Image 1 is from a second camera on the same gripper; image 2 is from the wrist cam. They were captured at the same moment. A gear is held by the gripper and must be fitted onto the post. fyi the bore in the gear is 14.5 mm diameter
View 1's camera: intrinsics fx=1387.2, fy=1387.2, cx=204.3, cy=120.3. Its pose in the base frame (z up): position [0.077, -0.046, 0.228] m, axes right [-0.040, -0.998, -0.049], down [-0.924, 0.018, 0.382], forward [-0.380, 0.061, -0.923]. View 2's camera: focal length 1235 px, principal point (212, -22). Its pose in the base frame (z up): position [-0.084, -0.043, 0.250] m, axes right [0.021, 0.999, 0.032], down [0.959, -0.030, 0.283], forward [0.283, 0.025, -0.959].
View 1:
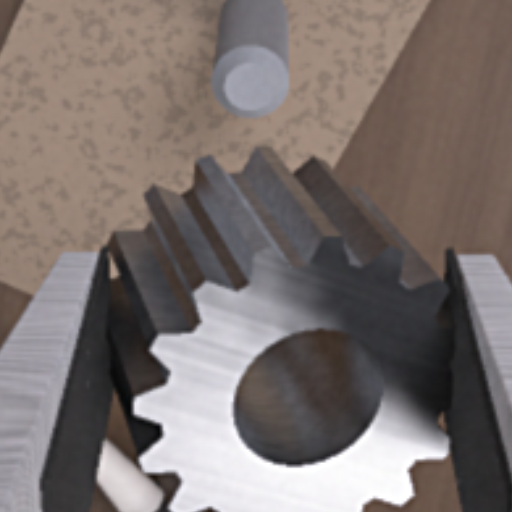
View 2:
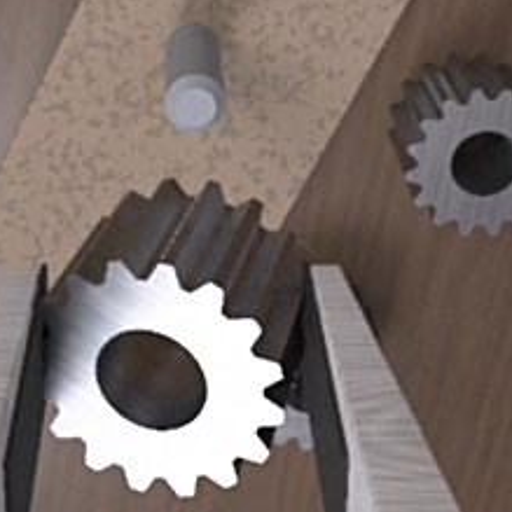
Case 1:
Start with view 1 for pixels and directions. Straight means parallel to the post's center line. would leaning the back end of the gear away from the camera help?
yes

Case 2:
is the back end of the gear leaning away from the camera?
no

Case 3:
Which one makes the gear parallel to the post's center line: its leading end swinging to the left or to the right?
Right

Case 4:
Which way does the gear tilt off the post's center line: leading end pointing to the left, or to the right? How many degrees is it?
16.7° left
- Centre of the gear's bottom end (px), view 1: (245, 290)
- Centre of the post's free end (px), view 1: (250, 87)
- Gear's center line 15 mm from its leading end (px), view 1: (286, 361)
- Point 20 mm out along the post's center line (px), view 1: (247, 140)
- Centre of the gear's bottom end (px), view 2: (199, 285)
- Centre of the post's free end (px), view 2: (195, 107)
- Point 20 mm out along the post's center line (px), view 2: (197, 152)
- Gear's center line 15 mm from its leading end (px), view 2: (167, 348)
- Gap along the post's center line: 62 mm
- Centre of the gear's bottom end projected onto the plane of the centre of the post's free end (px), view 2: (192, 111)
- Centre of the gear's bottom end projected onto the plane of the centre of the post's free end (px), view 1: (254, 81)
